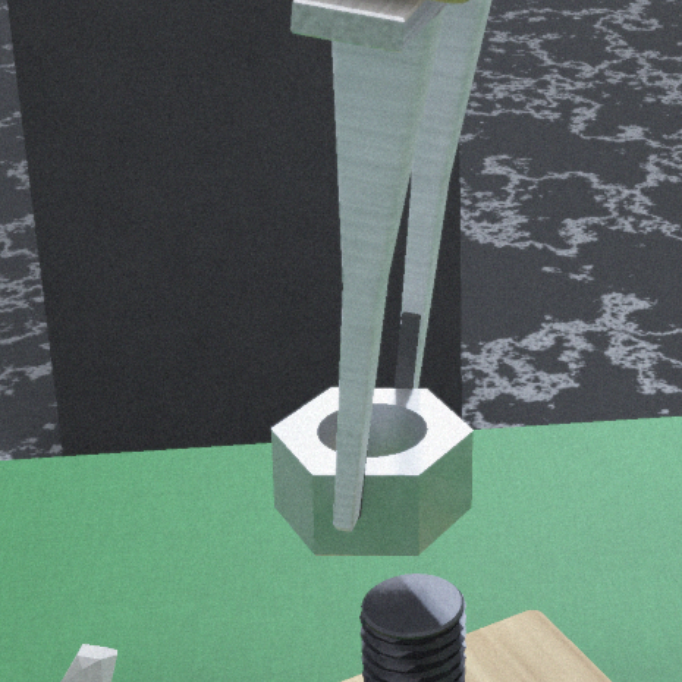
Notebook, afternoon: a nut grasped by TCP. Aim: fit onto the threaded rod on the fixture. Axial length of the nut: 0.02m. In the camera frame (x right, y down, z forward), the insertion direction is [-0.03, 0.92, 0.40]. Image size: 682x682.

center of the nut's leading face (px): (373, 508)
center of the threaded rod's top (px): (412, 602)
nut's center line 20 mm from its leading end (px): (372, 431)
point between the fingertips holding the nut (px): (376, 464)
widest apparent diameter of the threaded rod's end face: 97 px
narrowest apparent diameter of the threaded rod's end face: 59 px
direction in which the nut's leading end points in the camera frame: [-0.05, 0.93, 0.38]
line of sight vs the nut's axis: 58°
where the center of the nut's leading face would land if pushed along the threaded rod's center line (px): (375, 570)
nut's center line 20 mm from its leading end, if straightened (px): (370, 431)
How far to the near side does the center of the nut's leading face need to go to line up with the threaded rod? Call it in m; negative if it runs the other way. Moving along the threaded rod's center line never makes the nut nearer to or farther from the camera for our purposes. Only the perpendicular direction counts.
0.013
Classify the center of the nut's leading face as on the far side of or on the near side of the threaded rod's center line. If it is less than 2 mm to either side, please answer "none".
far side
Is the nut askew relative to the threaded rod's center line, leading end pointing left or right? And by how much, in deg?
left, 1°
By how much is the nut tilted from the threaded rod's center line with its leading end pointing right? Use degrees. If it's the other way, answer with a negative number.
-1
